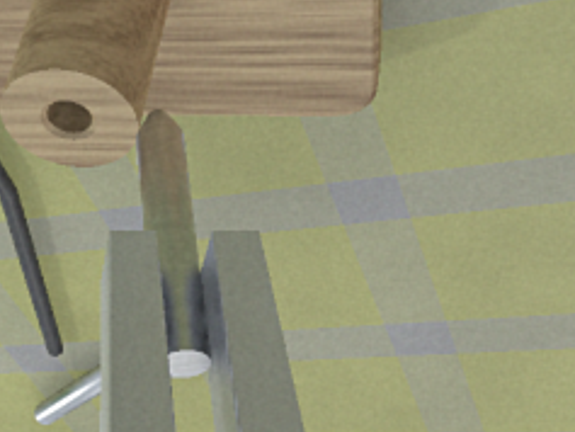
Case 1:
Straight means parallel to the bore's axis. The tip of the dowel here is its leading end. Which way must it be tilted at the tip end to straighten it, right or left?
right
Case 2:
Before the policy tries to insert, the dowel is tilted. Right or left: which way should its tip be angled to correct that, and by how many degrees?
Right, 14 degrees
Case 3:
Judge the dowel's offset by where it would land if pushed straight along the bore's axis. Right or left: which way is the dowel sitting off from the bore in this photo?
right
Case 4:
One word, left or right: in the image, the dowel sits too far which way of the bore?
right
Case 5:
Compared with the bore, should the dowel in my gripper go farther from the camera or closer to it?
It should go farther from the camera.
